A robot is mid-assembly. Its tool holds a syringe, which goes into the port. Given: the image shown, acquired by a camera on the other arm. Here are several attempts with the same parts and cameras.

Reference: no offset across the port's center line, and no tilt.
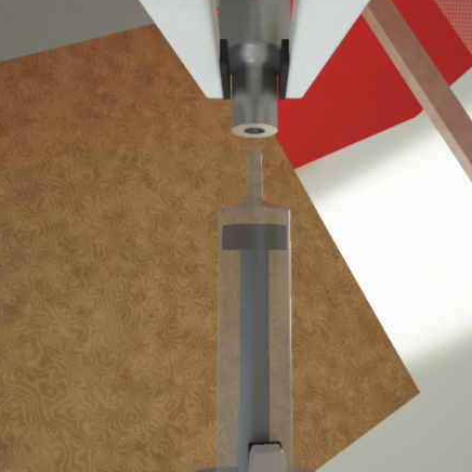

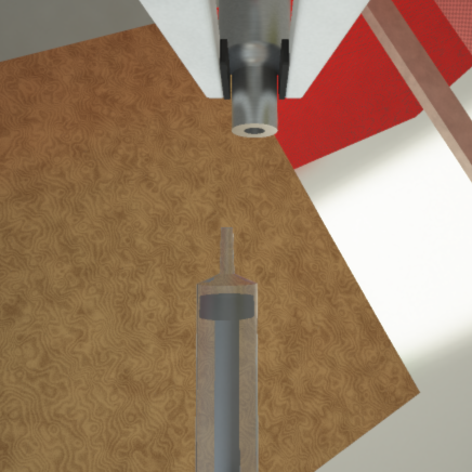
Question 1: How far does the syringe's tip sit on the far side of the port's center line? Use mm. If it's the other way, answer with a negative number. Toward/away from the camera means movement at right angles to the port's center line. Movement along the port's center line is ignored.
22.3
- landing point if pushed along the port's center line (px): (227, 152)
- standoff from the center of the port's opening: 23.9 mm

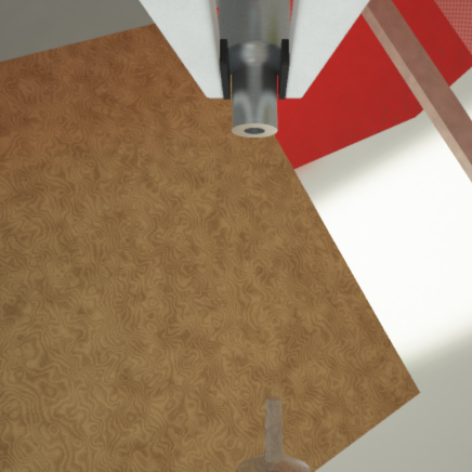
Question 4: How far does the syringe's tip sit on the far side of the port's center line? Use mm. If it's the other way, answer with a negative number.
0.9
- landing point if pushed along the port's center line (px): (272, 131)
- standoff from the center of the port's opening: 68.0 mm

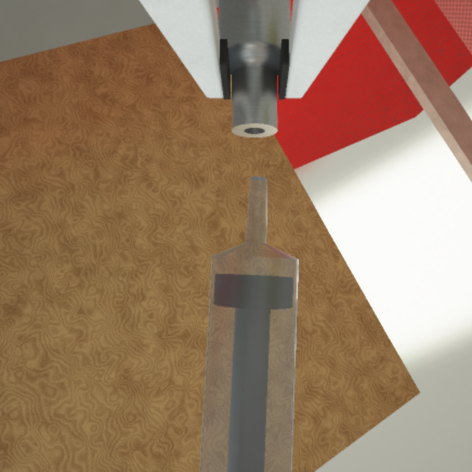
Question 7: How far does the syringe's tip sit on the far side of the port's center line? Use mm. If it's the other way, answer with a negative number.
-18.0
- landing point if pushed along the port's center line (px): (258, 106)
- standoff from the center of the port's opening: 16.3 mm

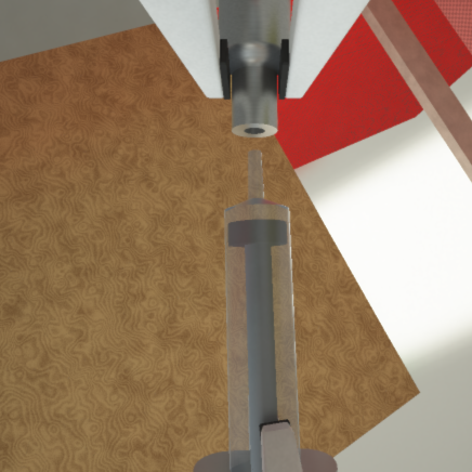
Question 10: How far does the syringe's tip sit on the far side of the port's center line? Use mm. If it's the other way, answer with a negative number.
11.1
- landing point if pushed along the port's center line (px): (254, 142)
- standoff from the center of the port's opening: 2.7 mm

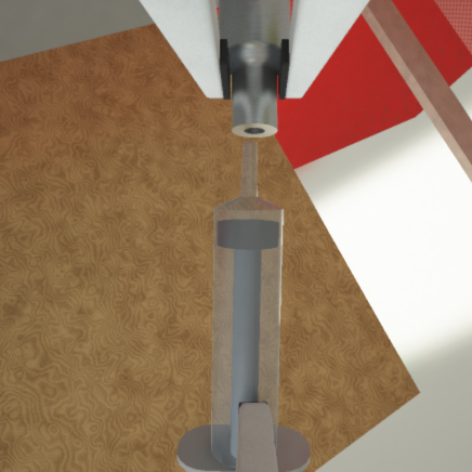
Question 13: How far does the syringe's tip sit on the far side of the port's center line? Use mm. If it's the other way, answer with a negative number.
-0.2
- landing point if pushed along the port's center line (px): (249, 130)
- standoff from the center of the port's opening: 3.3 mm

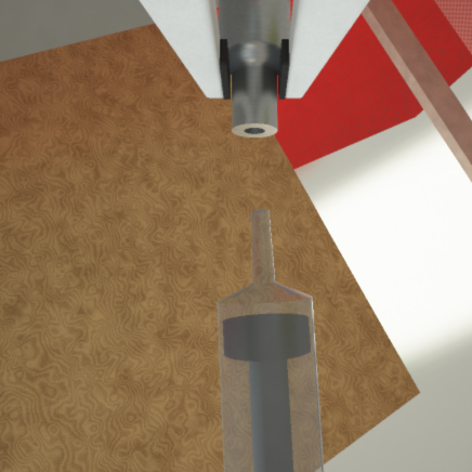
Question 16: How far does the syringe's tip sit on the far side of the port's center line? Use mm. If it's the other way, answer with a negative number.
-24.9
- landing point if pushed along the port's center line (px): (259, 94)
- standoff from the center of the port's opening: 24.3 mm
